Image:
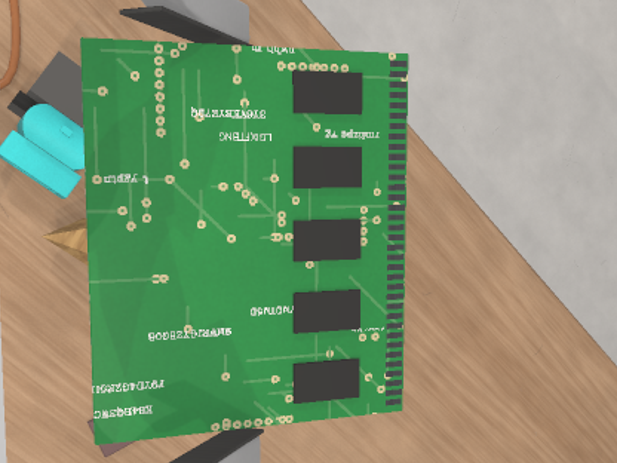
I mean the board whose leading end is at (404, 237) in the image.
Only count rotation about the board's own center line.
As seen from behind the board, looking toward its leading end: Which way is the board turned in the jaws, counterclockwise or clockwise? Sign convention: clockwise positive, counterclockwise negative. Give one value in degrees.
5
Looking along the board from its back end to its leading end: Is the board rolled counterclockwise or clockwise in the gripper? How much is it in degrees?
clockwise, 5 degrees
